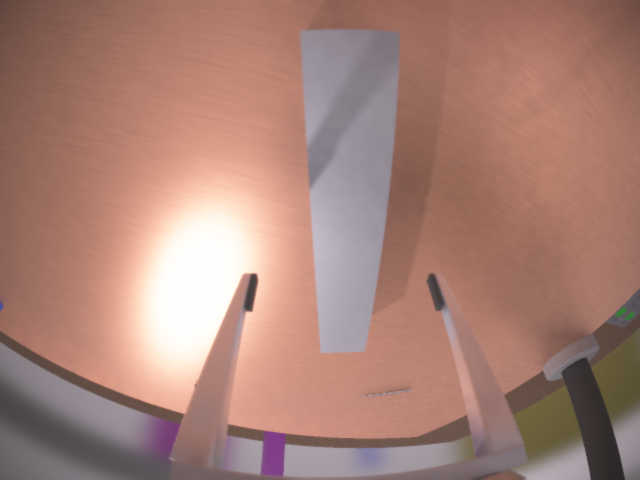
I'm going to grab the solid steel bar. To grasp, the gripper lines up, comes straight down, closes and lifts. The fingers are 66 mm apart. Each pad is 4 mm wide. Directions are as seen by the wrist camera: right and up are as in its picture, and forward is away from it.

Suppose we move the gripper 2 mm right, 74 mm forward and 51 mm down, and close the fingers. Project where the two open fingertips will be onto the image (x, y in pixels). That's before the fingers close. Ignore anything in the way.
(287, 339) and (386, 338)

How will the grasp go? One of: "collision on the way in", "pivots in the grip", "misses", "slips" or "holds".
pivots in the grip

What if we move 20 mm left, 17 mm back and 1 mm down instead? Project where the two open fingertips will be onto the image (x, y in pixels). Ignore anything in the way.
(193, 284) and (389, 288)

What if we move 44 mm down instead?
(262, 380) and (419, 377)

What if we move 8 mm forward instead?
(262, 273) and (420, 274)

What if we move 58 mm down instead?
(264, 407) and (416, 404)

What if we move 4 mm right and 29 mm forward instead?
(280, 269) and (414, 269)

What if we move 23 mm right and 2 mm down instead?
(319, 283) and (476, 280)

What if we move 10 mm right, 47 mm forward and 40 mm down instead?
(295, 336) and (411, 334)

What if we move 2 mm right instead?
(263, 276) and (432, 276)
